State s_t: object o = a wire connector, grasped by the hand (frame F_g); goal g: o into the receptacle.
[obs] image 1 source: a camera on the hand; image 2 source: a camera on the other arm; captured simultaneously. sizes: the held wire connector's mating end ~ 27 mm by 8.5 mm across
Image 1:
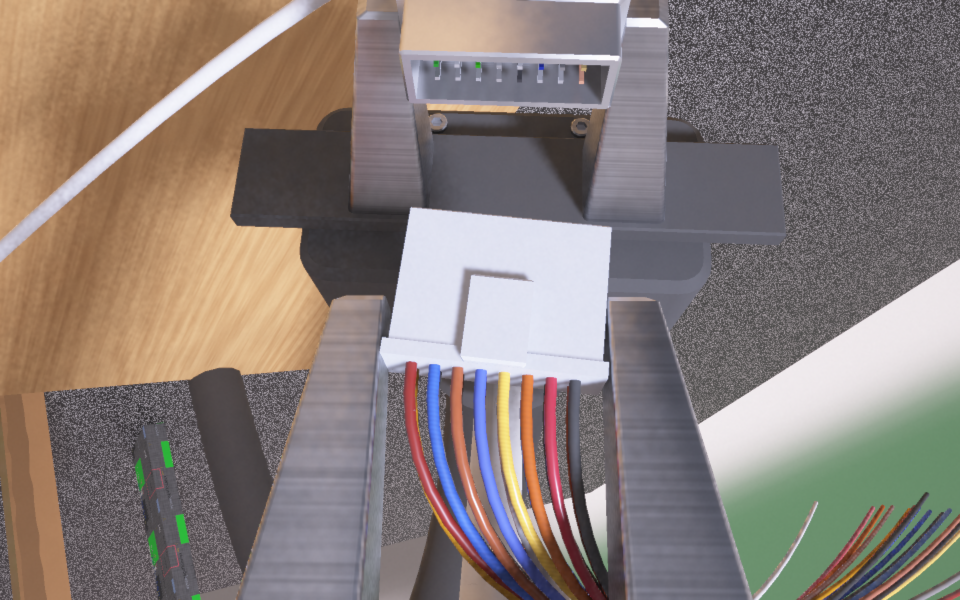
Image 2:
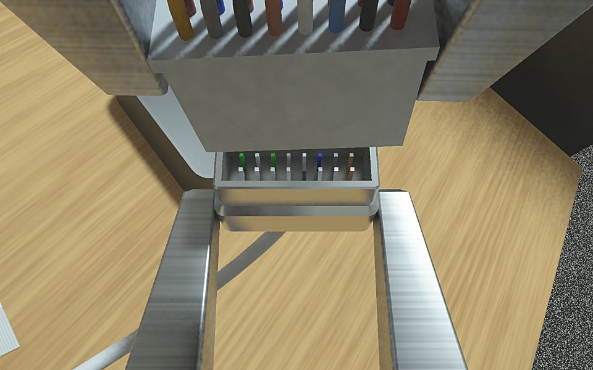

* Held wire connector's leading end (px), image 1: [509, 229]
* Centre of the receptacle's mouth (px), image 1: [509, 82]
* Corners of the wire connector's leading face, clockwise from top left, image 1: [411, 205], [611, 225], [603, 252], [416, 233]
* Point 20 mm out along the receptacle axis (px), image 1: [504, 207]
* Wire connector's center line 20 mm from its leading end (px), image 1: [493, 367]
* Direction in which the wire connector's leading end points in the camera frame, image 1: [0.12, -0.93, 0.35]
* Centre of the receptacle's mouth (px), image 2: [296, 158]
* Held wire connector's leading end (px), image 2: [303, 123]
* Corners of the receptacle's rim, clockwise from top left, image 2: [224, 137], [368, 137], [371, 180], [221, 180]
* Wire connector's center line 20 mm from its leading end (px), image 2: [291, 24]
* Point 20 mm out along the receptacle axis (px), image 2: [296, 99]
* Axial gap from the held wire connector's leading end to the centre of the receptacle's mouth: 21.0 mm
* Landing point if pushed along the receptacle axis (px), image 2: [301, 181]
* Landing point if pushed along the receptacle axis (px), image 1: [514, 102]
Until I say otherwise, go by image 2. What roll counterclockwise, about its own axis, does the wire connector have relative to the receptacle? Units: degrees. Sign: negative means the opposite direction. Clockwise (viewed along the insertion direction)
0
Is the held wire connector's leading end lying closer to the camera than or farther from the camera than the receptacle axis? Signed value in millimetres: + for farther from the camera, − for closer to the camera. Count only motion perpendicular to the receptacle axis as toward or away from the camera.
-4.6
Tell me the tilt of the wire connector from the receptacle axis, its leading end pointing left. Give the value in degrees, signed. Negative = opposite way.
-4
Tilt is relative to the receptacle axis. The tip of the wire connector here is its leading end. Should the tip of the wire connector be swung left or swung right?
It should be swung left.
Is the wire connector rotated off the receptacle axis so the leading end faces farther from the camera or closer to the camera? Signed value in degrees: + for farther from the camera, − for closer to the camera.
0
